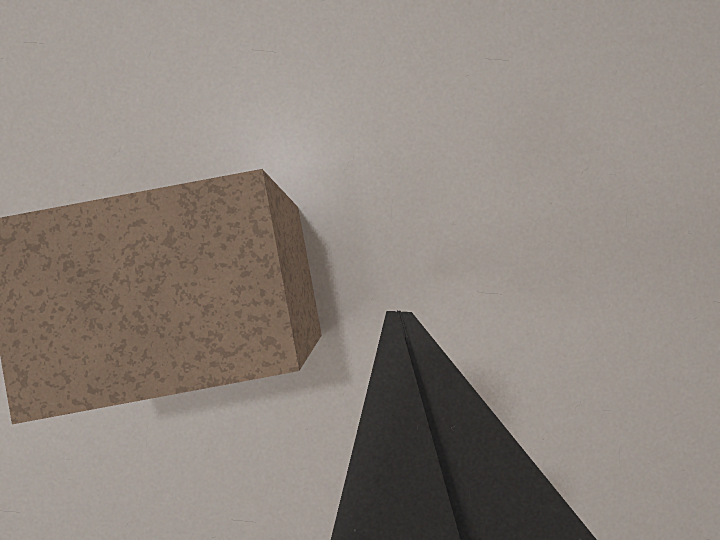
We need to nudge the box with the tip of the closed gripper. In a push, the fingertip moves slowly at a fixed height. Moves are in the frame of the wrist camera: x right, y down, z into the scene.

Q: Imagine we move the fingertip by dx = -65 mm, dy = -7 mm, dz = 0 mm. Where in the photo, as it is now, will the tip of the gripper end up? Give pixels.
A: [255, 305]

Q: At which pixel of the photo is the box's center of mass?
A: [187, 291]

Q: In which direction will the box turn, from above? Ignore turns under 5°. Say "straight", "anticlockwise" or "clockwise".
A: straight

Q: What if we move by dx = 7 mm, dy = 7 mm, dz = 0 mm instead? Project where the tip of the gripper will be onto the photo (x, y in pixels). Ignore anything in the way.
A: [413, 337]
